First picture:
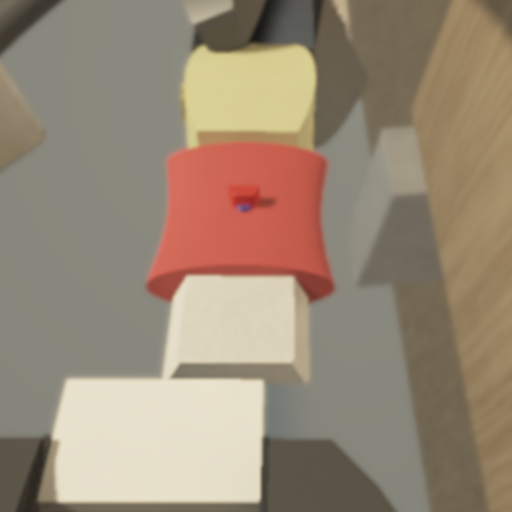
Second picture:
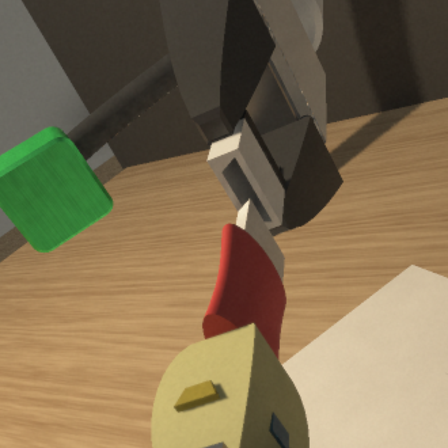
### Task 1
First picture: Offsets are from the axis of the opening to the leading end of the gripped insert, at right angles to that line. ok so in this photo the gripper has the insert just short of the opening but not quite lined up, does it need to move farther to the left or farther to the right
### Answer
farther to the left
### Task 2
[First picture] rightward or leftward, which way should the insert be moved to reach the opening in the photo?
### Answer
leftward
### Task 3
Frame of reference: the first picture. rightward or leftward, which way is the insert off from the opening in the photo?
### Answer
rightward
